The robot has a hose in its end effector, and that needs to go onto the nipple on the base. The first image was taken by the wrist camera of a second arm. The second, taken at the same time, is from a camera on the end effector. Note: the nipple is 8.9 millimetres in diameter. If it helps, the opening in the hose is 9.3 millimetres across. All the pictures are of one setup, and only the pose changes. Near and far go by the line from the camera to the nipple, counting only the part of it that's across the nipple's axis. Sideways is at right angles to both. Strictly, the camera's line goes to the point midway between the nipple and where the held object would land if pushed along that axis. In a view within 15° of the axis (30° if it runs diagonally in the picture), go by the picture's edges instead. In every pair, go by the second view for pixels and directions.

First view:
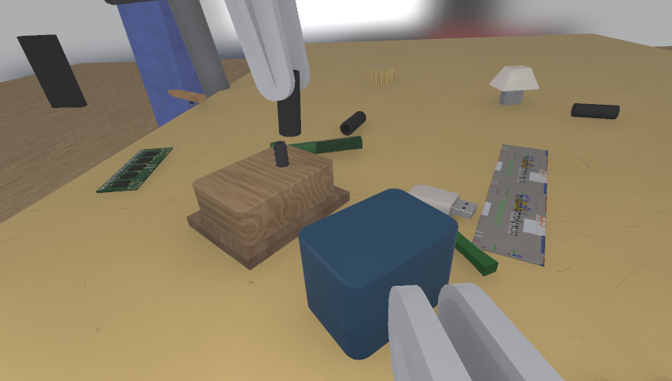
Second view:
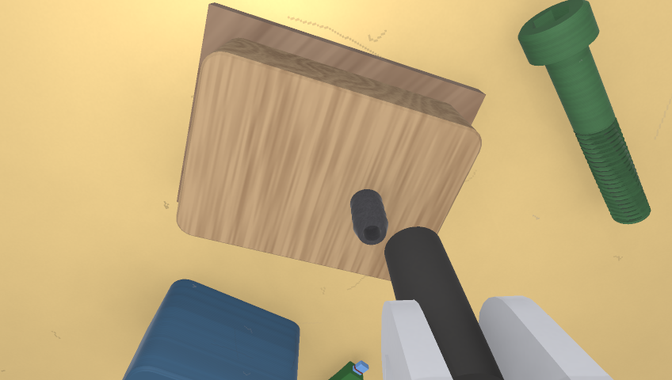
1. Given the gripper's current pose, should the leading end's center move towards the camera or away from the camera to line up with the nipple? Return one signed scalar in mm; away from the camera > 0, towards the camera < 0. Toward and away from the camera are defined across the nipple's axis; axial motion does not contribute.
-5.0
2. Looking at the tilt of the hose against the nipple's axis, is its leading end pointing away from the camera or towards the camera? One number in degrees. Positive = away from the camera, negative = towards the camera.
-4
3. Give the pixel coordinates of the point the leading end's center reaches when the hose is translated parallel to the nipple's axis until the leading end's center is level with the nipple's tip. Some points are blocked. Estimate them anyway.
(410, 241)

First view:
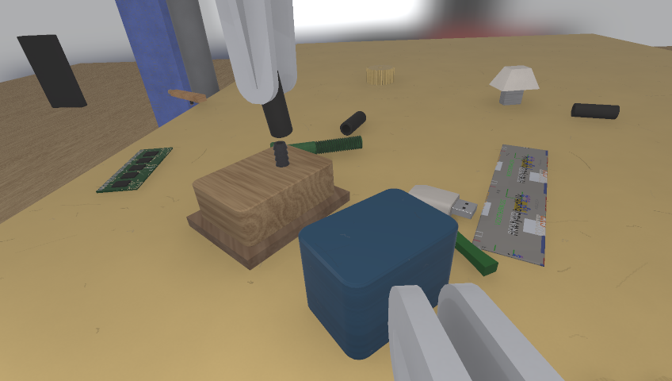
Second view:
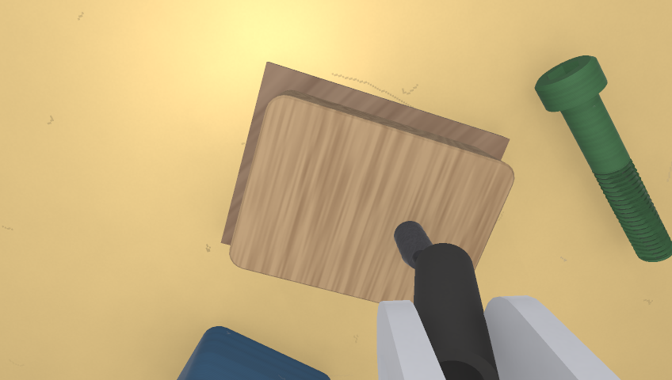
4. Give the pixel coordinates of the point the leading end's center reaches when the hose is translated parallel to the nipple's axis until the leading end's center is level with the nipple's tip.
(437, 257)

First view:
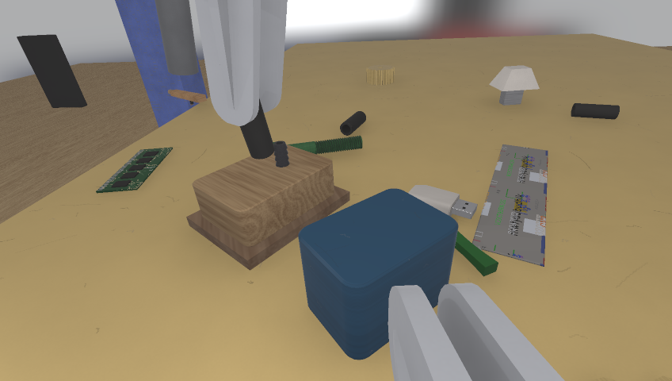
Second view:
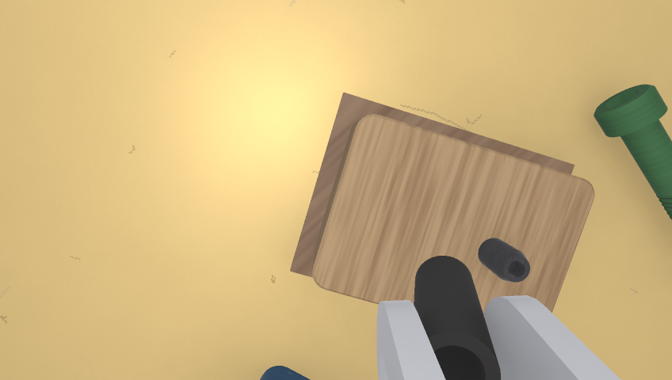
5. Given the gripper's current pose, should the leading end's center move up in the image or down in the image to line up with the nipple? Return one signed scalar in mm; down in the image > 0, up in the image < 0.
-2.0
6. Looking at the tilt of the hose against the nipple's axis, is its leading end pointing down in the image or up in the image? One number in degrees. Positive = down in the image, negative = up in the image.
-2
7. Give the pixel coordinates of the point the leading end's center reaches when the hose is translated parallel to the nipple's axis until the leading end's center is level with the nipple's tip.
(439, 277)

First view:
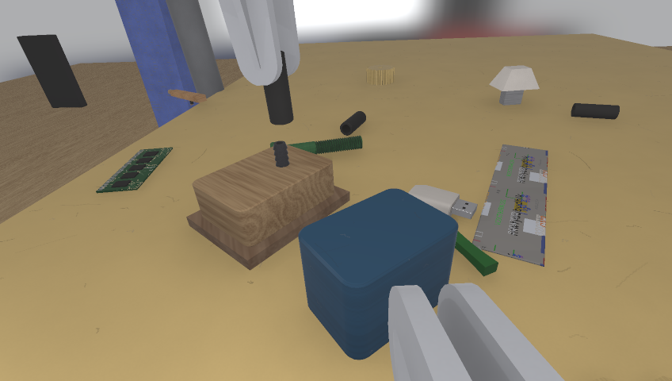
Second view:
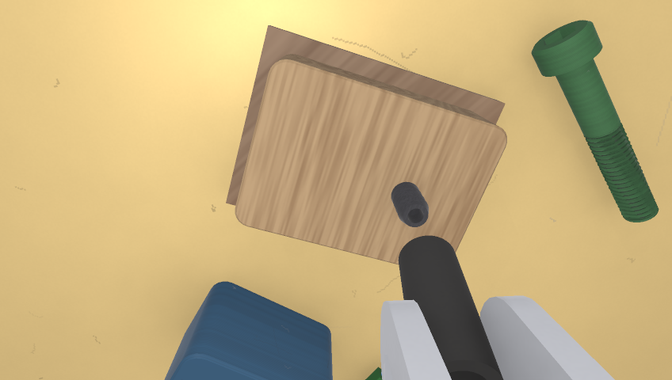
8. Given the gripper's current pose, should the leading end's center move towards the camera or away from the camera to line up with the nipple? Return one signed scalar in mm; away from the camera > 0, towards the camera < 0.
-3.8
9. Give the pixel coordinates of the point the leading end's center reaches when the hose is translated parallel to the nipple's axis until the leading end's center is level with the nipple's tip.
(413, 230)

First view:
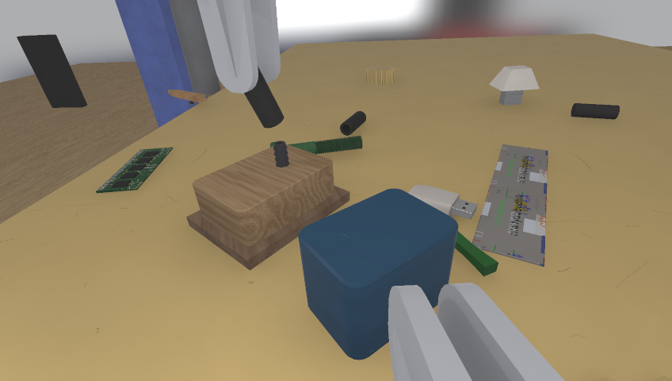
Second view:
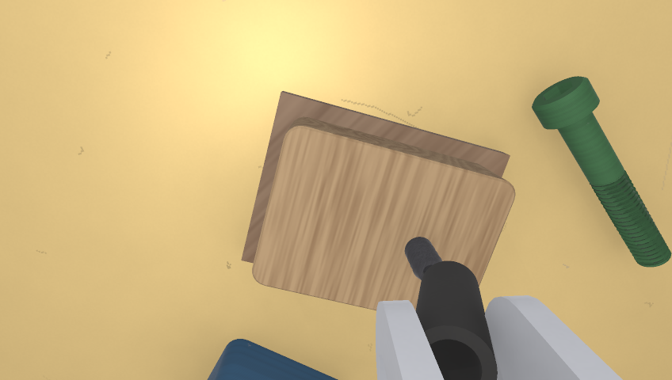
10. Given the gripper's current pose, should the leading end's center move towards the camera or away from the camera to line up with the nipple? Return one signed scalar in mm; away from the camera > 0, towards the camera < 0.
1.8
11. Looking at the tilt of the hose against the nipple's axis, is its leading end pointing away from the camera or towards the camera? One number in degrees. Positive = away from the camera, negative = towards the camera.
17
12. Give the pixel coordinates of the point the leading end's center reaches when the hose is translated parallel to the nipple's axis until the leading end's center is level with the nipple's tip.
(435, 263)
